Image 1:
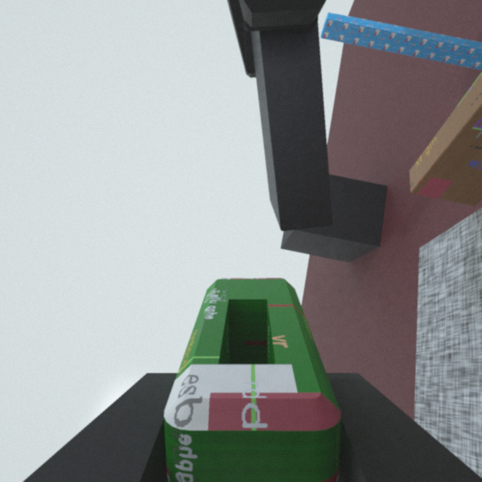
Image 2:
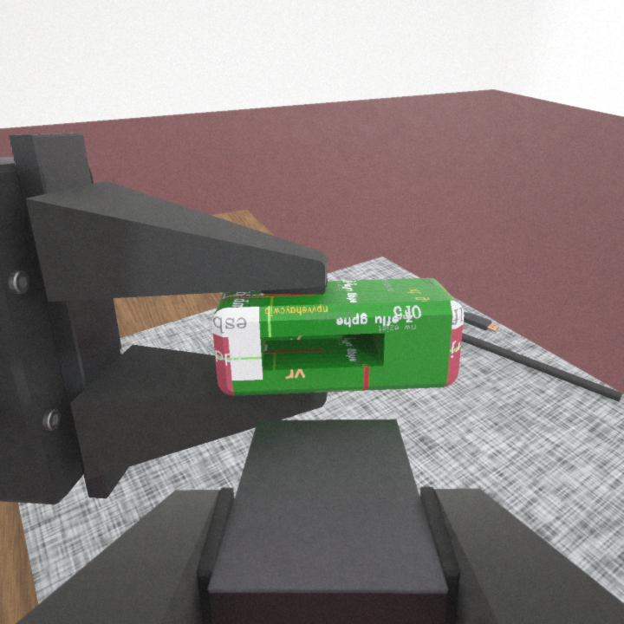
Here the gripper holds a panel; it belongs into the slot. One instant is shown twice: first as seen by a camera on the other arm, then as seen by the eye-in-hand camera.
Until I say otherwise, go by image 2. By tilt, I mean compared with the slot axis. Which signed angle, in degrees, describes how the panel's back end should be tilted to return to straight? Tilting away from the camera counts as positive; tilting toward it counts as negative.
+7°

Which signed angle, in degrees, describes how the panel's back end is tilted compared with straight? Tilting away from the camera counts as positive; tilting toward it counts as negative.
-7°

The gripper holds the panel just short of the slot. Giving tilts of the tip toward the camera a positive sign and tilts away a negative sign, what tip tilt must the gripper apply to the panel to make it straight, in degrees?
+7°

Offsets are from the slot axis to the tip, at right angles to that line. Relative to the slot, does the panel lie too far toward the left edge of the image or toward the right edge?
It lies too far toward the left edge.

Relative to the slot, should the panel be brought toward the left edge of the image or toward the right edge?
It should be brought toward the right edge.

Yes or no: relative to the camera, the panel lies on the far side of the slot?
Yes

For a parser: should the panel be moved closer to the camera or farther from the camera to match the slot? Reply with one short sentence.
It should be moved closer to the camera.

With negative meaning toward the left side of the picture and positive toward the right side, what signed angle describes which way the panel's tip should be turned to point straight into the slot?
-3°

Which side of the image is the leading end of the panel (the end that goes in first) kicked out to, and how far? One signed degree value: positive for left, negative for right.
-3°
